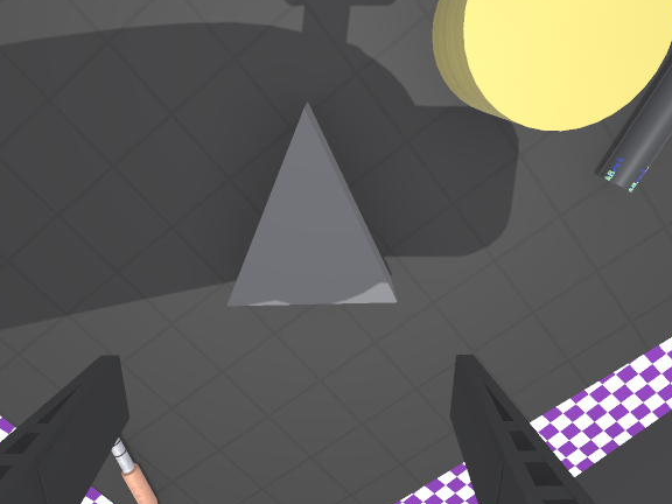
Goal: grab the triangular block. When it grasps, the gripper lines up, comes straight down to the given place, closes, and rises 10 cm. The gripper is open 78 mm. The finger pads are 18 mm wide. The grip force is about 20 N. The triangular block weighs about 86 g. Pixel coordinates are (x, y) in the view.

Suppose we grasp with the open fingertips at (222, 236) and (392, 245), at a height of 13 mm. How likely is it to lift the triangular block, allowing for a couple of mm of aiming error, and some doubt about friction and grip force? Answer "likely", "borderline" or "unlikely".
likely
